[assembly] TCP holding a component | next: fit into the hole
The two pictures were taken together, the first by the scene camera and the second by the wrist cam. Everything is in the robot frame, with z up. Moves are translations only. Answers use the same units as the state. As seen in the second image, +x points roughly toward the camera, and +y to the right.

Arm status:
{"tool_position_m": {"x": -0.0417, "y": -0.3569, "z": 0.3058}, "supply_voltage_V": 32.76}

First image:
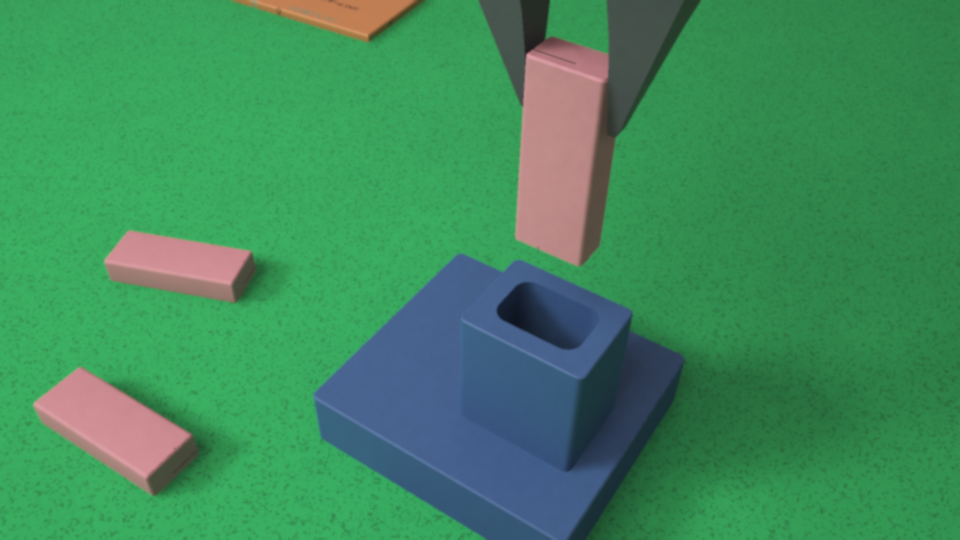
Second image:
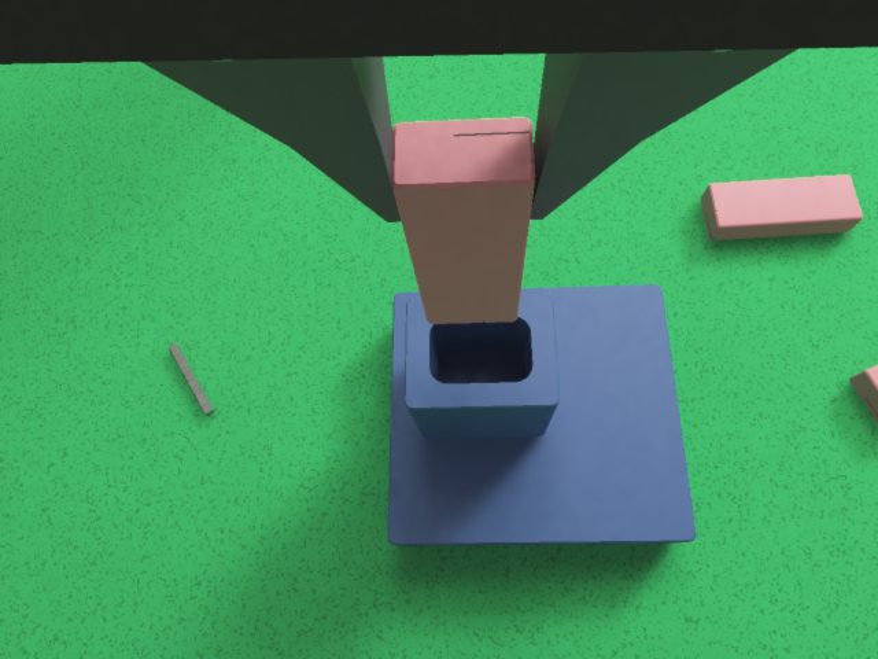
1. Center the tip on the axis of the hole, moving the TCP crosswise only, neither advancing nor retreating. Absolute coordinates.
{"x": -0.0399, "y": -0.3554, "z": 0.3058}

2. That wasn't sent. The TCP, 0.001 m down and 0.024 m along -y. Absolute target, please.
{"x": -0.0417, "y": -0.3809, "z": 0.3048}

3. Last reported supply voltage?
32.76 V
